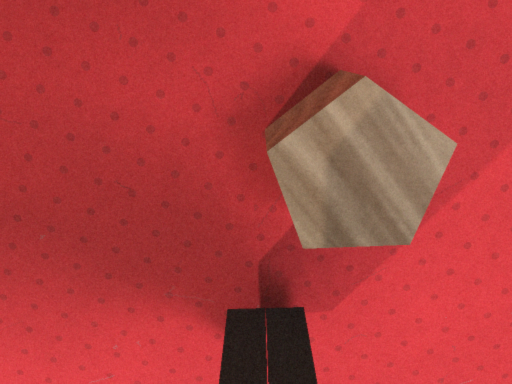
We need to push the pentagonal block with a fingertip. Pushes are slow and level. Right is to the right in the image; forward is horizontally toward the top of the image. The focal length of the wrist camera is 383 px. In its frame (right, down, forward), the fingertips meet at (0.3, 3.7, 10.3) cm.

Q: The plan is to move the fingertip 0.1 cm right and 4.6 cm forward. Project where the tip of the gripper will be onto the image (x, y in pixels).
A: (271, 165)

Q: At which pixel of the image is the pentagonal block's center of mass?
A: (347, 161)

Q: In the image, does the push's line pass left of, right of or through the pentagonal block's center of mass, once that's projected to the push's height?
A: Left of it

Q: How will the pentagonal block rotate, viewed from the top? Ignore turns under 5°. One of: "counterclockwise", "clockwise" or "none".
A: clockwise

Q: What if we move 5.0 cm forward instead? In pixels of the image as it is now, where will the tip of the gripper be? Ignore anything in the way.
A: (268, 148)

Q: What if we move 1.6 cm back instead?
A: (265, 377)
